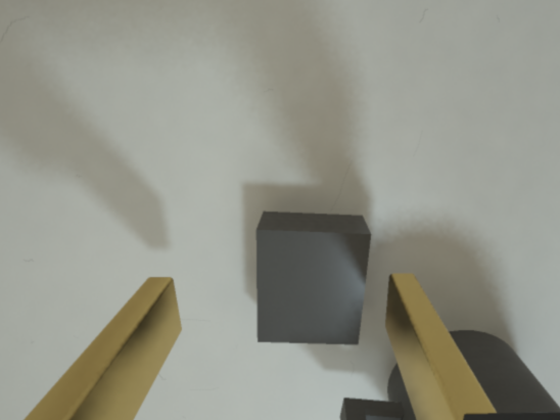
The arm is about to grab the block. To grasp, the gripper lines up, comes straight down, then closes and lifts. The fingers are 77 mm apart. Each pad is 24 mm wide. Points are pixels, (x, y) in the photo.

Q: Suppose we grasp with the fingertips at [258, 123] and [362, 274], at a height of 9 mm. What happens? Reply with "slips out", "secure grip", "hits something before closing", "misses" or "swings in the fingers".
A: hits something before closing
